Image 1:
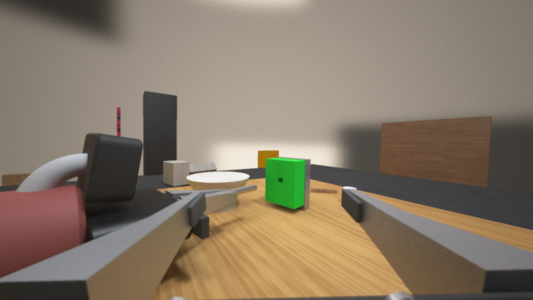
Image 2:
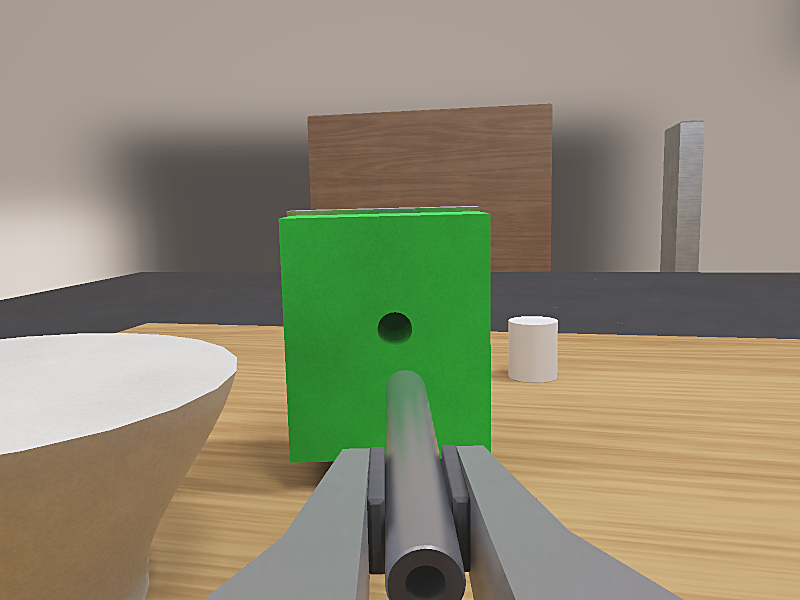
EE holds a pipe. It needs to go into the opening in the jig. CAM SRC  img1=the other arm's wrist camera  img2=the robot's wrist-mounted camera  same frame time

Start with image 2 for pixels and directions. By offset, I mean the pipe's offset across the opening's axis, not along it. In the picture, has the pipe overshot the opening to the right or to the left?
It has overshot to the right.

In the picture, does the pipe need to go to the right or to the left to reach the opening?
It needs to go to the left.

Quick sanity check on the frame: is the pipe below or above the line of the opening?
Below

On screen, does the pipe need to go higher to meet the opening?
Yes

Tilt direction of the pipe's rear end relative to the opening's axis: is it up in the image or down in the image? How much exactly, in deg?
0°

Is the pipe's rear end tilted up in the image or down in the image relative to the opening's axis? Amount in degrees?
0°
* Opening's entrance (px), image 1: (280, 180)
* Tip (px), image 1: (255, 187)
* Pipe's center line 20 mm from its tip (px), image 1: (243, 190)
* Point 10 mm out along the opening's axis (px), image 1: (276, 181)
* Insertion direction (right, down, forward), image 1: [0.67, -0.02, 0.75]
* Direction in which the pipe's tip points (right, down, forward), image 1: [0.67, -0.02, 0.75]
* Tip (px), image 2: (405, 390)
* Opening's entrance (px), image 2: (394, 329)
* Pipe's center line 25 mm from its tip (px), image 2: (410, 435)
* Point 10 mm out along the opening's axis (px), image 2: (395, 336)
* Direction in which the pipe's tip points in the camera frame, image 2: [0.00, -0.15, 0.99]
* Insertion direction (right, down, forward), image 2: [0.00, -0.15, 0.99]
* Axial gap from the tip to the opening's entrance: 52.8 mm
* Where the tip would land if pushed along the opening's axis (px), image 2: (399, 334)
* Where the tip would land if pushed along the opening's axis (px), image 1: (281, 181)
